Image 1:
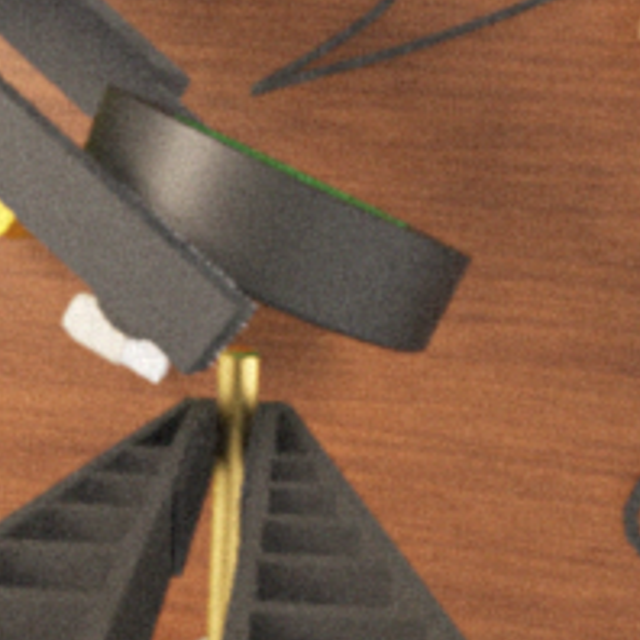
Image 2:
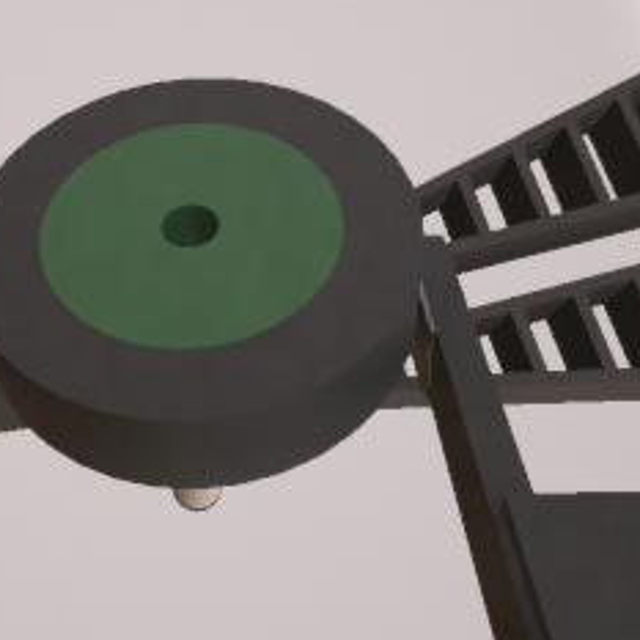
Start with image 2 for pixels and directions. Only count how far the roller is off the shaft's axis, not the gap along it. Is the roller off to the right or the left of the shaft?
It's off to the left.
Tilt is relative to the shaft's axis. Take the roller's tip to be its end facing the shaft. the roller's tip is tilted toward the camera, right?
yes
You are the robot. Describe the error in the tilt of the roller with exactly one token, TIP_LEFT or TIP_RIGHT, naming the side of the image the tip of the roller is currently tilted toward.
TIP_RIGHT
